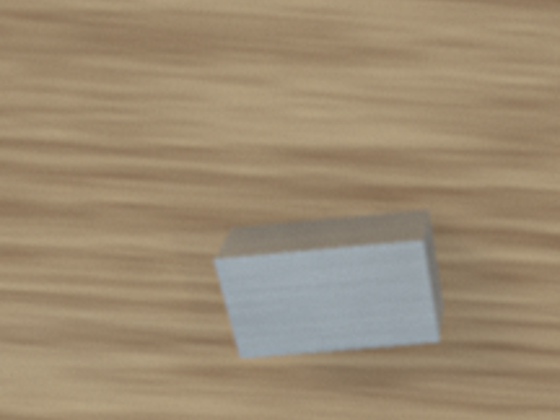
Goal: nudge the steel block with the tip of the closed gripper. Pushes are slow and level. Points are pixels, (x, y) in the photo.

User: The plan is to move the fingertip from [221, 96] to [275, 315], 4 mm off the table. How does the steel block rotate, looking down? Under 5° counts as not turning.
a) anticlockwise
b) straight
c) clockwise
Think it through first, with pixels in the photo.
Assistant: In the photo, it goes mostly down.
The center of mass is at [334, 283]. Projected to the push's height, it's at [335, 278].
The push's line passes left of the center of mass.
Pushing down, left of the center of mass, turns it counterclockwise.
Answer: a
